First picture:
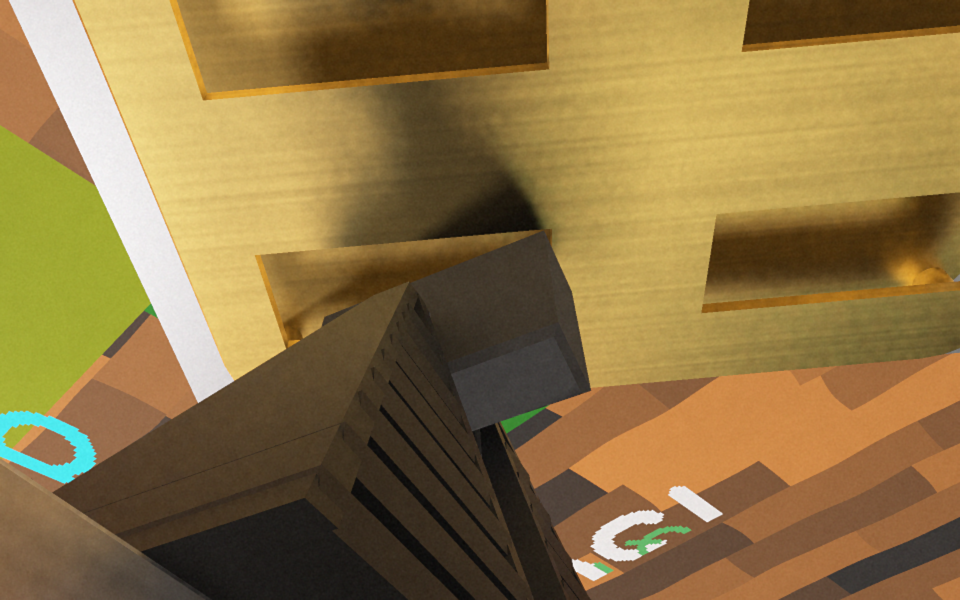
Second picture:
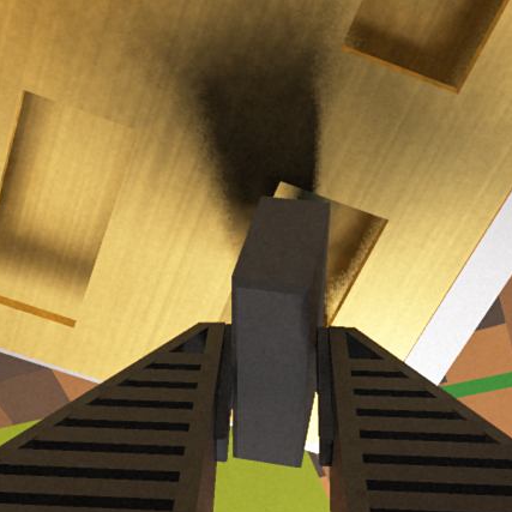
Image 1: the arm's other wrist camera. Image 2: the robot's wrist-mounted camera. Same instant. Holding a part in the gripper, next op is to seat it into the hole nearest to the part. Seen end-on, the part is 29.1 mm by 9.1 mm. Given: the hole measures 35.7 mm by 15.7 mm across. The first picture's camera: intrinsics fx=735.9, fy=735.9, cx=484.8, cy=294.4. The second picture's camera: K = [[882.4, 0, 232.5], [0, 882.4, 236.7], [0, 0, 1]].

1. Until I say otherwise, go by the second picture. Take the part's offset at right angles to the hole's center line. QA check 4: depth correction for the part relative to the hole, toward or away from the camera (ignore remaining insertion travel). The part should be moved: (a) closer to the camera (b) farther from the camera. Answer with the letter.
b

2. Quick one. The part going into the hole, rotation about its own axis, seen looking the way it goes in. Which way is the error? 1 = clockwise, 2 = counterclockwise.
2

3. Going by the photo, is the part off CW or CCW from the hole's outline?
It's off 20° CCW.

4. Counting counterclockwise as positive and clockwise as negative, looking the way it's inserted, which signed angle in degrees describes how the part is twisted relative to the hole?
20°

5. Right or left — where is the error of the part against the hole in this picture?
Right

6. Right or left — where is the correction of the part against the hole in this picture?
Left

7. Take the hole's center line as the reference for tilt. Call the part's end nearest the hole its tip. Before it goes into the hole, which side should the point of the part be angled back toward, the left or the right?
It should be angled back toward the left.

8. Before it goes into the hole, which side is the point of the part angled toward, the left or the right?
It's angled toward the right.

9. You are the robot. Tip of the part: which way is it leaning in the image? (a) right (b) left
a
